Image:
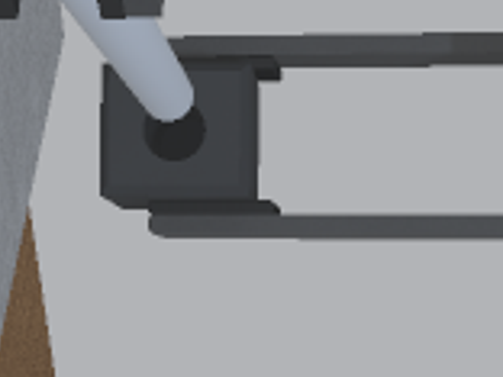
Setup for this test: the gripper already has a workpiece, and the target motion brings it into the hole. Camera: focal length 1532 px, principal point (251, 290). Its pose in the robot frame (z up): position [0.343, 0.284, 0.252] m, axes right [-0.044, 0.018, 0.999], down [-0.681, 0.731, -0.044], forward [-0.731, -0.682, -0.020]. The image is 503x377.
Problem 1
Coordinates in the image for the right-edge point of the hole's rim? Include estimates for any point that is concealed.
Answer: (205, 129)

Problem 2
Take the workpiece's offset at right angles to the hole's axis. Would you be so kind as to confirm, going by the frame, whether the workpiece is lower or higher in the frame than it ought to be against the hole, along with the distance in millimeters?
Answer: Higher, 1.8 mm

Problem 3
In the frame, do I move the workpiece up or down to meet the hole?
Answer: down

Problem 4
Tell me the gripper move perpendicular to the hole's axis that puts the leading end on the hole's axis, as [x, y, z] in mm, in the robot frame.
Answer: [-1.2, 1.3, -1.6]

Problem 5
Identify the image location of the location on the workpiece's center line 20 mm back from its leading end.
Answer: (149, 68)

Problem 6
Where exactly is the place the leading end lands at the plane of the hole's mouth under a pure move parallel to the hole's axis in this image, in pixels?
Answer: (184, 117)

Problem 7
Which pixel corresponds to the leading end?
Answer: (167, 95)

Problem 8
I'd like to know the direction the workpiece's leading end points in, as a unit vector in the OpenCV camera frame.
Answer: [0.06, 0.04, 1.00]

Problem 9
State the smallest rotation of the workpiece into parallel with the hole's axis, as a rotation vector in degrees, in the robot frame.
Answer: [0, 0, 0]

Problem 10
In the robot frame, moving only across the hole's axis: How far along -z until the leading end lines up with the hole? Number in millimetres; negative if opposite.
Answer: 1.6

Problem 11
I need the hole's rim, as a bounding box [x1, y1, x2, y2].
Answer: [143, 98, 205, 161]

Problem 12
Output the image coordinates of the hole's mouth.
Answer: (174, 129)

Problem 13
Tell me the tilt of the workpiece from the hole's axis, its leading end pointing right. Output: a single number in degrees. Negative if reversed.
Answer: 0
